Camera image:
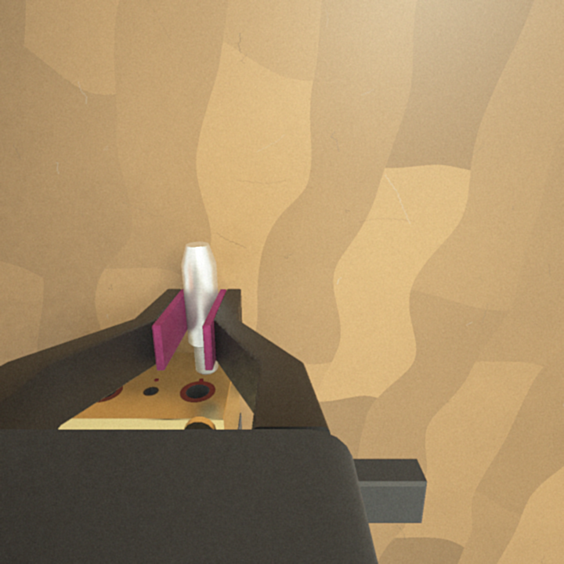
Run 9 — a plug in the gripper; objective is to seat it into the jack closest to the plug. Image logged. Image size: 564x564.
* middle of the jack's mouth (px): (197, 391)

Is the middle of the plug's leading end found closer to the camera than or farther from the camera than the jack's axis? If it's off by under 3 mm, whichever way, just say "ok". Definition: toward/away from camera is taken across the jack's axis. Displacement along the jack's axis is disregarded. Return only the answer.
ok
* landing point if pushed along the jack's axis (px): (208, 389)
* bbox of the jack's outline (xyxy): [185, 384, 209, 398]

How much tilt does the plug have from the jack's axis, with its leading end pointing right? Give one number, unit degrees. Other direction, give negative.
0
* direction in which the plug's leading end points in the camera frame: [0.00, 0.94, 0.35]
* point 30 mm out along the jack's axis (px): (191, 323)
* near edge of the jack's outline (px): (198, 398)
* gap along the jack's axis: 8.8 mm
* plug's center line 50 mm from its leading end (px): (197, 248)
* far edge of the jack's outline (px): (197, 384)
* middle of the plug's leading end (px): (207, 370)
